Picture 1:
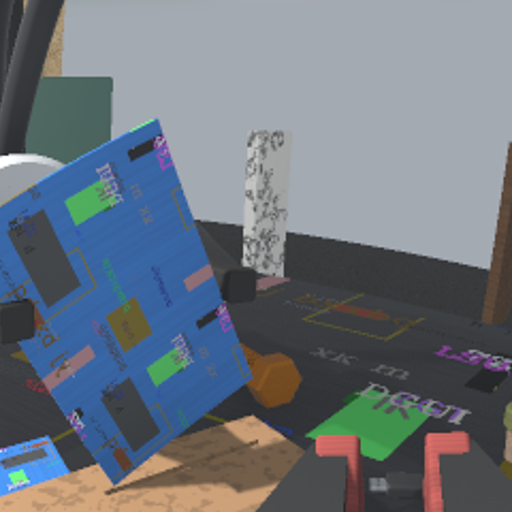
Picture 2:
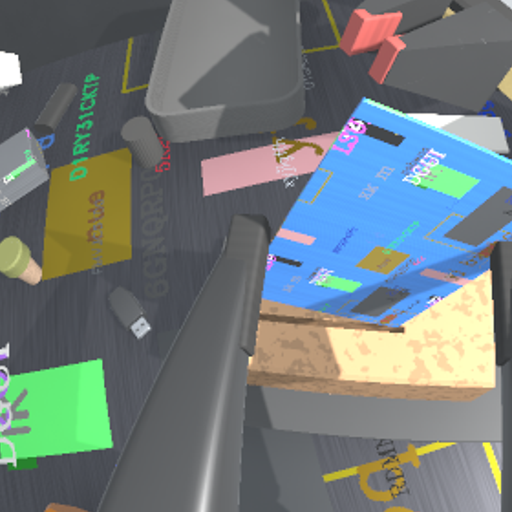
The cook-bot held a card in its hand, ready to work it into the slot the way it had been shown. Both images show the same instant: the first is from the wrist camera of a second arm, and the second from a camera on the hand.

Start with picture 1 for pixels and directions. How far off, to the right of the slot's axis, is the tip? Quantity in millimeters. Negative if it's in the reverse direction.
0.1

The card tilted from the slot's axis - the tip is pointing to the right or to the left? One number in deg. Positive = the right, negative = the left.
19

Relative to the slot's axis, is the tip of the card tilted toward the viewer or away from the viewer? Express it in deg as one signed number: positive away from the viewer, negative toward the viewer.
15

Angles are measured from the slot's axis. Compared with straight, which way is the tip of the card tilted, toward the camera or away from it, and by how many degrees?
Away from the camera, 15°

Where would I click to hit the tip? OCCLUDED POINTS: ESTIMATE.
(184, 429)

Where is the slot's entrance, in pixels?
(186, 465)

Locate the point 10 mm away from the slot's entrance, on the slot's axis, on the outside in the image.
(184, 437)

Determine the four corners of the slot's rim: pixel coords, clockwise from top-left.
(103, 491), (258, 439), (262, 442), (106, 496)

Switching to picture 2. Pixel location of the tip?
(323, 311)

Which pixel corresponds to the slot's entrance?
(324, 323)

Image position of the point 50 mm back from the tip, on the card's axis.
(399, 242)

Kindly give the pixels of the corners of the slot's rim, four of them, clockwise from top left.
(247, 311), (405, 326), (404, 333), (246, 318)

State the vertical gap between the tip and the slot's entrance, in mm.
12.6 mm

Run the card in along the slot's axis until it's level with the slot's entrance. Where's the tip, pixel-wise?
(324, 323)

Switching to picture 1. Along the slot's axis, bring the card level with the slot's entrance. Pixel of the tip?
(186, 465)

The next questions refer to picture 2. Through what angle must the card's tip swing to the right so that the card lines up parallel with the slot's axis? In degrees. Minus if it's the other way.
24

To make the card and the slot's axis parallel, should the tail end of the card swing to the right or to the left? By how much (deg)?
left, 24°
